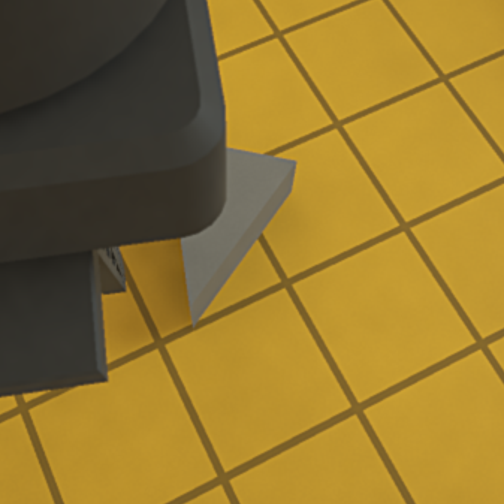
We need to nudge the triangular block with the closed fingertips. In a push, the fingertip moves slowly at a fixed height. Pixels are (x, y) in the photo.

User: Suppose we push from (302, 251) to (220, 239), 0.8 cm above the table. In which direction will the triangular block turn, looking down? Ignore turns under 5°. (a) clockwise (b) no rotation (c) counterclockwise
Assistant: a
